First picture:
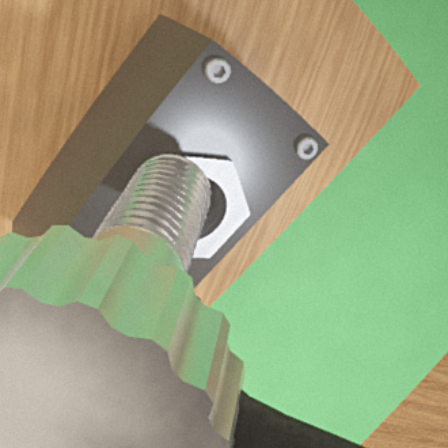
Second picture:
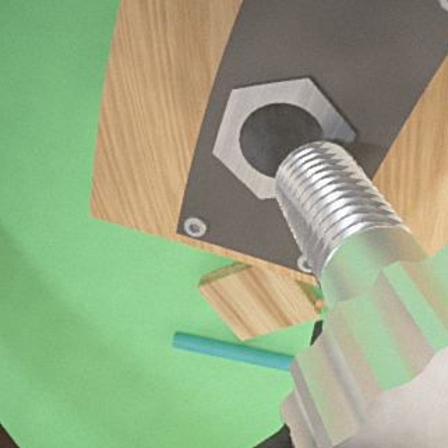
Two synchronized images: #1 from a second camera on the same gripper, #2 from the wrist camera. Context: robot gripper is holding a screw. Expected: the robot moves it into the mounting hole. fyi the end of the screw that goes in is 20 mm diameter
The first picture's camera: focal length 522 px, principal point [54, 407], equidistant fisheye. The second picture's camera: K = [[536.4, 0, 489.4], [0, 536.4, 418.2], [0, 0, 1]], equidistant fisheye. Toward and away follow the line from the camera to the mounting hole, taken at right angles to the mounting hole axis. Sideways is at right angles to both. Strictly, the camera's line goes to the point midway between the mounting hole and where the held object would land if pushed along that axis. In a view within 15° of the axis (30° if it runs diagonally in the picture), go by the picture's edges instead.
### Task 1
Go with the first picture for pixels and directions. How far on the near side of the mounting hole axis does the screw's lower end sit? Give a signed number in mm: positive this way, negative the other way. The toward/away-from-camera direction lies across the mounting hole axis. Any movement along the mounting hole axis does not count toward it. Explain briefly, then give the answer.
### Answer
The first picture: leading end at [173, 188], mounting hole at [190, 209]
The second picture: leading end at [314, 178], mounting hole at [281, 142]
Let g be the gap along the axis, d the offset away from the first picture's camera, and s the offset to the right in the first picture
s ≈ -1.2 mm
In the first picture it looks -6.7 mm out along the axis: 0.54 g + 0.84 d + 0.01 s = -6.7
In the second picture it looks 4.6 mm out along the axis: 0.51 g - 0.28 d + 0.81 s = 4.6
Solving: g = 4.8 mm, d = -11.1 mm
Final answer: 11.1
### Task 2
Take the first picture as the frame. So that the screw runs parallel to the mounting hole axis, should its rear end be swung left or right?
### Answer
right
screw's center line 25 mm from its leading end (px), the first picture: [150, 234]
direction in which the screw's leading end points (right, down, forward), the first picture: [0.37, -0.71, 0.60]
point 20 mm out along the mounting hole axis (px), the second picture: [259, 188]
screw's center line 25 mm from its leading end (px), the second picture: [347, 231]
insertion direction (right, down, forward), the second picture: [-0.07, -0.84, 0.54]
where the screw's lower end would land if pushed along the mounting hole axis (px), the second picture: [318, 168]
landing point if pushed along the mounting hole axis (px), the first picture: [168, 180]
